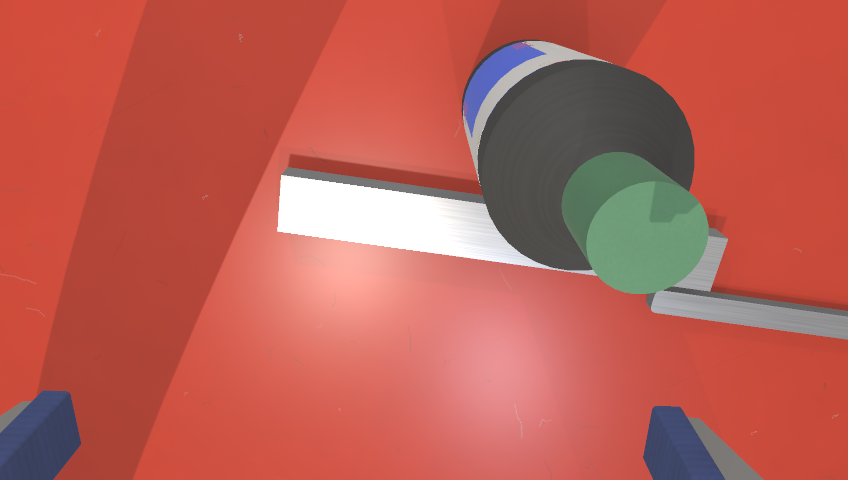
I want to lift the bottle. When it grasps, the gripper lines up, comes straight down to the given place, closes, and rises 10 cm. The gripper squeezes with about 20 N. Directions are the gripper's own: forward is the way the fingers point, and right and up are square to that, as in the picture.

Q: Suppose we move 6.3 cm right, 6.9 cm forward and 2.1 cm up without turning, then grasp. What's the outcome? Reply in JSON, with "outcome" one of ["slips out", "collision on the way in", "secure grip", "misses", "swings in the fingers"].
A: {"outcome": "secure grip"}

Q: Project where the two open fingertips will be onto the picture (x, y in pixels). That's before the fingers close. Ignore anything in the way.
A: (442, 192) and (814, 202)

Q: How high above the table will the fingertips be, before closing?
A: 17.1 cm

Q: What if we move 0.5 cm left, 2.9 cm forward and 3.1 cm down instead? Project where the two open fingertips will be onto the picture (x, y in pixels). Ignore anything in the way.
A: (147, 448) and (566, 459)
